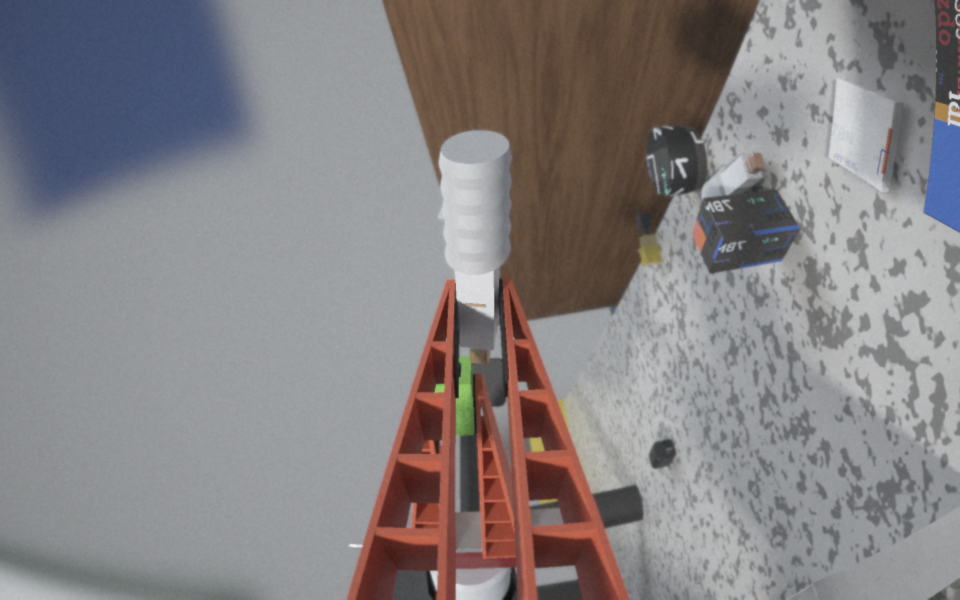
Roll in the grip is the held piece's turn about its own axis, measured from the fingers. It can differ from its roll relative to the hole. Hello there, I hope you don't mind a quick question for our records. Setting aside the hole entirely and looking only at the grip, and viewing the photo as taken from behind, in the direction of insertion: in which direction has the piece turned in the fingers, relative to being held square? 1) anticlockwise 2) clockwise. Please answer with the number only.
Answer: 2
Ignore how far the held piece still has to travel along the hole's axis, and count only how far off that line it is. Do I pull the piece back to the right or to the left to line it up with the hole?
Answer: left
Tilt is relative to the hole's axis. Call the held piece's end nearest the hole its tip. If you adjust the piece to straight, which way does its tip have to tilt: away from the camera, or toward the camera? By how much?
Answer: Toward the camera, 12 degrees
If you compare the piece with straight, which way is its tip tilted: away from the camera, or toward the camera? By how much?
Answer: Away from the camera, 12 degrees
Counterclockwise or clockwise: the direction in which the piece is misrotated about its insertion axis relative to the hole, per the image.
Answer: clockwise
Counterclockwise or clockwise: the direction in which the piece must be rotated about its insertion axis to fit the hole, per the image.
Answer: counterclockwise
